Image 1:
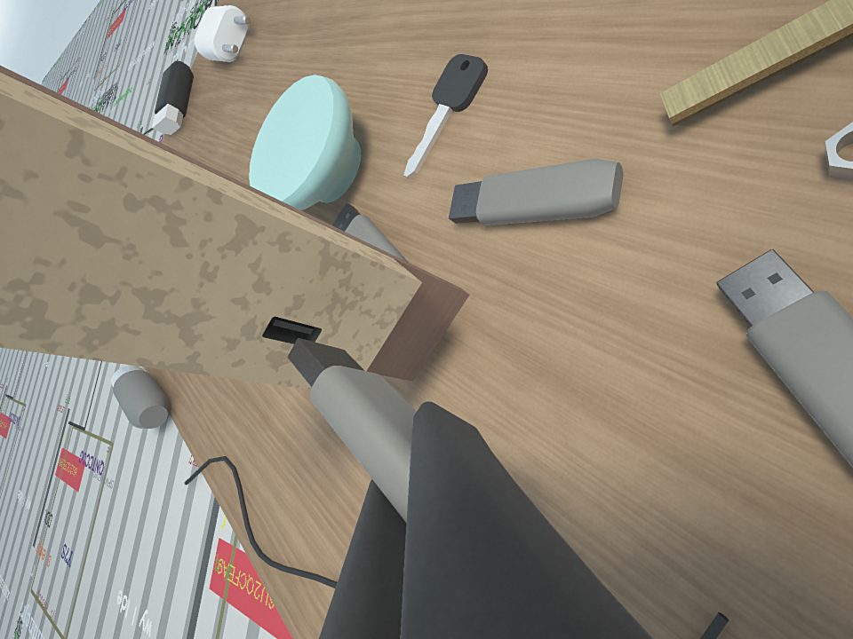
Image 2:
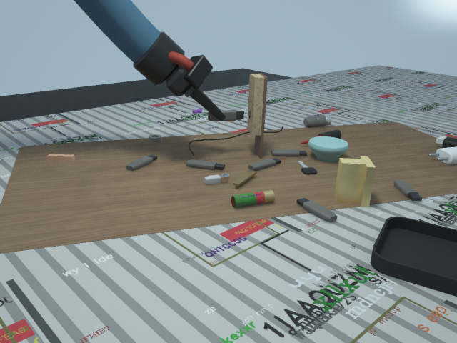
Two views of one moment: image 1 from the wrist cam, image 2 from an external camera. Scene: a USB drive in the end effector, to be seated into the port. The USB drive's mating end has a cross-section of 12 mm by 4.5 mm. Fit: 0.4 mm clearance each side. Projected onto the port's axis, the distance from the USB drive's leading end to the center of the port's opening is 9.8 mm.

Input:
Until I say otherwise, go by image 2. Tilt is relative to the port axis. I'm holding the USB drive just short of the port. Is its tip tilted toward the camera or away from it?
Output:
Away from the camera.

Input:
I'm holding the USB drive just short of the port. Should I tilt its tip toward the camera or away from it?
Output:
Toward the camera.

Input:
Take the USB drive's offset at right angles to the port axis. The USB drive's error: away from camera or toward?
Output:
Toward the camera.

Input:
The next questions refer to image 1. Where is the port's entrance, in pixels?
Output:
[293, 332]

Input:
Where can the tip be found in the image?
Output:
[316, 353]

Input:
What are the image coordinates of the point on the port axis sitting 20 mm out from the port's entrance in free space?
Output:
[336, 390]

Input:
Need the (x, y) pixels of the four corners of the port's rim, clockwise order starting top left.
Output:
[273, 315], [323, 328], [311, 348], [261, 337]

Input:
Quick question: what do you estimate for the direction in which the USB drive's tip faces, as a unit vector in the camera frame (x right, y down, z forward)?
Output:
[-0.61, -0.47, 0.64]

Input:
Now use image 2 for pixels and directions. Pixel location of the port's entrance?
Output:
[249, 114]

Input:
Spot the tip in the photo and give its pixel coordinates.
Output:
[243, 115]

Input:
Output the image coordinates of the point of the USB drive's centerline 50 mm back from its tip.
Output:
[210, 116]

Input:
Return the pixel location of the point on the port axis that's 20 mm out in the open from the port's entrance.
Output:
[236, 114]

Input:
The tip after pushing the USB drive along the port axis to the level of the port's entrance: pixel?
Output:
[250, 115]

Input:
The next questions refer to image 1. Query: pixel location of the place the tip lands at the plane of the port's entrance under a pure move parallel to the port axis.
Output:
[297, 327]
